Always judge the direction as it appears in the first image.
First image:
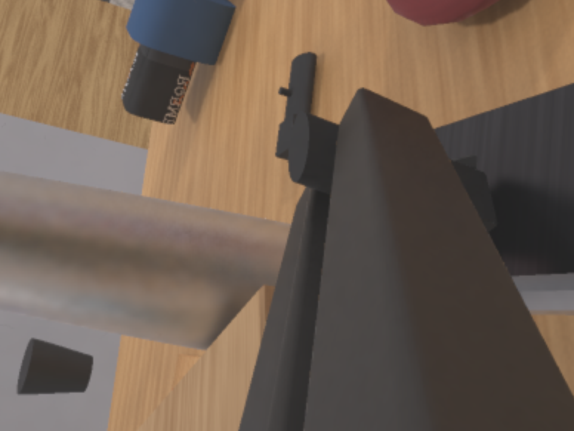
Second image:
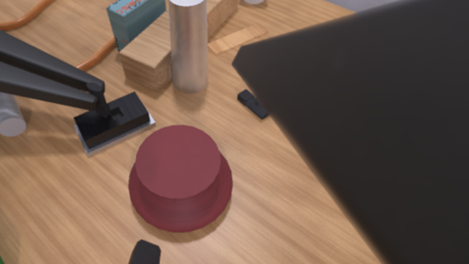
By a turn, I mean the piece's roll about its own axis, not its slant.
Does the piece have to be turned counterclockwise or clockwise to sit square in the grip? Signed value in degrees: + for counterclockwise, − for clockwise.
+16

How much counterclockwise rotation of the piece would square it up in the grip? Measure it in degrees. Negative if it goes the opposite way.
+16

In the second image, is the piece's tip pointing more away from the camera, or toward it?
Away
